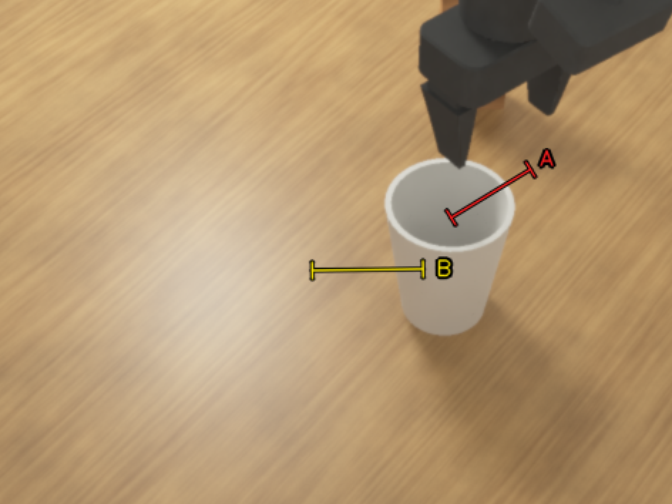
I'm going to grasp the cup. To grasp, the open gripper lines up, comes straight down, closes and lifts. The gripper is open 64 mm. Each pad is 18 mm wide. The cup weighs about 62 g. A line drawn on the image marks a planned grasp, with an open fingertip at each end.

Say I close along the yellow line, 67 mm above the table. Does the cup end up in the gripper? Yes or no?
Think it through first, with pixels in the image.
Open fingertips: (312, 270) and (423, 269)
Way in: a finger hits the cup at (424, 246).
Answer: No
